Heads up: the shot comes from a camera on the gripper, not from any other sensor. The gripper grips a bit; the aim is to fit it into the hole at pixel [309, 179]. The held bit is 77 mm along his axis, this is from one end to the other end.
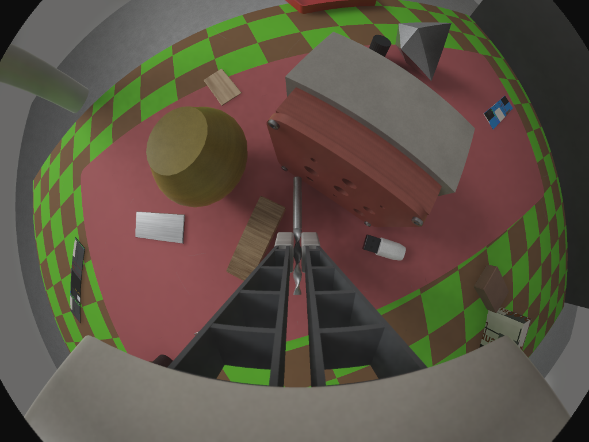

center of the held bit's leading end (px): (297, 177)
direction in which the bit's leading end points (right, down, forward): [0.00, -0.99, 0.10]
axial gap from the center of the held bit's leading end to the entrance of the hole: 3.7 mm
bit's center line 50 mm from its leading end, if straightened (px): (256, 239)
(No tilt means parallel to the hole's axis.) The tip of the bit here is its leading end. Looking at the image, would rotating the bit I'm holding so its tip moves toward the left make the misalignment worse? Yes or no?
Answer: Yes
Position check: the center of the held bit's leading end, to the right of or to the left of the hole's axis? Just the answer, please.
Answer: left
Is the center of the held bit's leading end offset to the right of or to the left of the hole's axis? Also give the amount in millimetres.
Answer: left, 7.4 mm
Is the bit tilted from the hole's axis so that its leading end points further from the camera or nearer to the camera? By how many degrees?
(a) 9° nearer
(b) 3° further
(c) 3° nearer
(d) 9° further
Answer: d
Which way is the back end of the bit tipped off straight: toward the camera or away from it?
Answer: The back end is tipped toward the camera.
